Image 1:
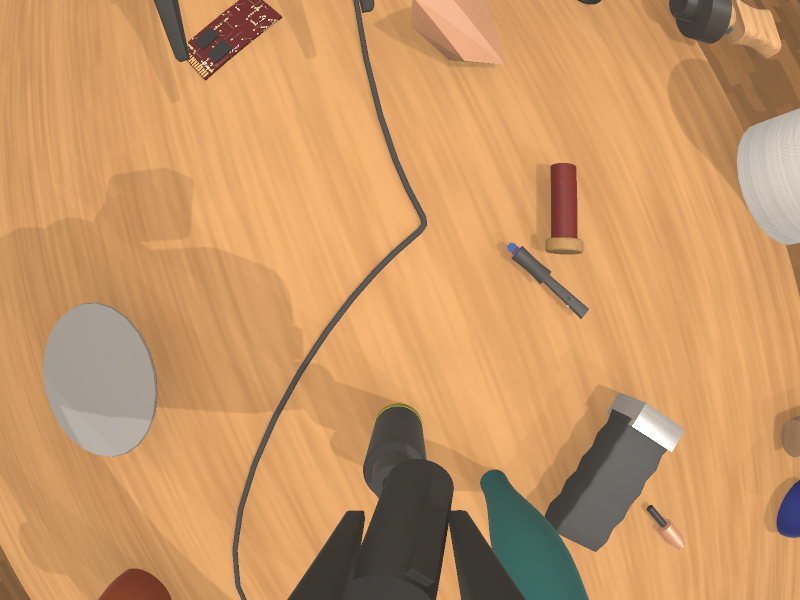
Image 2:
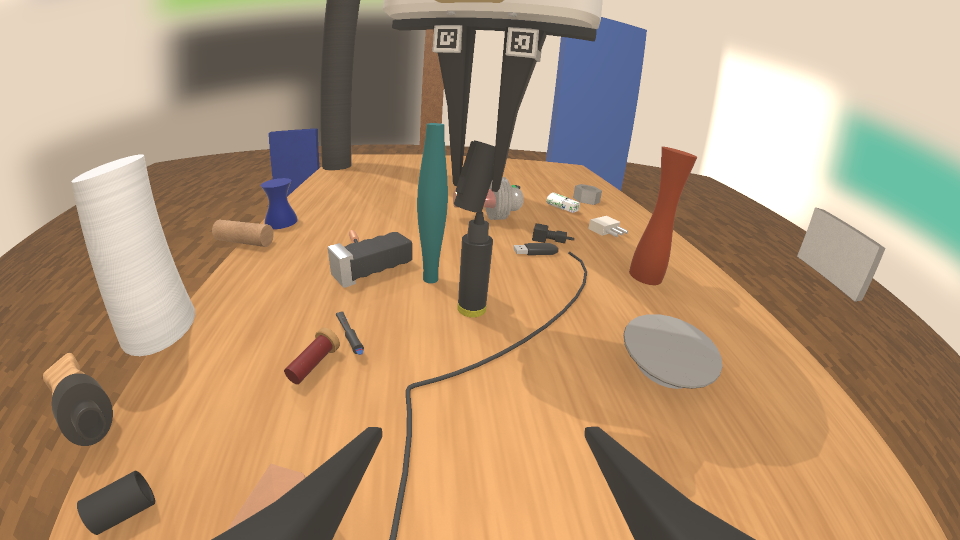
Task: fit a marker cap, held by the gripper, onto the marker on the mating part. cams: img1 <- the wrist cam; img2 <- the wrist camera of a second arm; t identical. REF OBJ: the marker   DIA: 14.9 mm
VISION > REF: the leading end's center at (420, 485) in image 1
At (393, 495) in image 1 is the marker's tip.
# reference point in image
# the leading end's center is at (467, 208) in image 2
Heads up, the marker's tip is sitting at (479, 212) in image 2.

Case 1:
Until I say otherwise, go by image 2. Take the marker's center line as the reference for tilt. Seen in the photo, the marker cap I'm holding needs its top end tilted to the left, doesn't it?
Yes
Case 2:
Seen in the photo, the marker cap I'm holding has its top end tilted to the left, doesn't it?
No
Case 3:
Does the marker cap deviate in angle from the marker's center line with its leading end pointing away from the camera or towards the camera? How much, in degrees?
11 degrees towards
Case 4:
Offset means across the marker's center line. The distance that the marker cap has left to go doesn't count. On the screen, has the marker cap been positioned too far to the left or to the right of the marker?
It has been positioned too far to the left.
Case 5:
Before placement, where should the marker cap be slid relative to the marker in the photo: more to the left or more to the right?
It should be slid more to the right.
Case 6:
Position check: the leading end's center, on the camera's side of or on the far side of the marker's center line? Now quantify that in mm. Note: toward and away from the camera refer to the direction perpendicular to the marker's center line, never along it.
2.1 mm to the camera's side
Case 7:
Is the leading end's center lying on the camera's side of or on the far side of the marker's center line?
Camera's side
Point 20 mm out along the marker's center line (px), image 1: (391, 526)
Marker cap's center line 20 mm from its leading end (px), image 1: (407, 532)
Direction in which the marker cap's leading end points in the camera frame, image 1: [0.18, -0.25, 0.95]
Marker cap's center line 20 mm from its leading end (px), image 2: (476, 179)
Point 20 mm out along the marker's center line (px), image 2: (482, 183)
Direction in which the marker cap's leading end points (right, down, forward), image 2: [-0.31, 0.91, 0.30]
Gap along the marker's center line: 2.9 mm
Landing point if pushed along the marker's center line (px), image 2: (467, 212)
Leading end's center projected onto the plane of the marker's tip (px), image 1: (419, 482)
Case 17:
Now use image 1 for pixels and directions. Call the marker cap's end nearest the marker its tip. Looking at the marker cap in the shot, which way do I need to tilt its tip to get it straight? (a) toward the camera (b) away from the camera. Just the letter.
b
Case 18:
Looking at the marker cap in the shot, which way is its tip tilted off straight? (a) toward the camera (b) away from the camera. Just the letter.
a
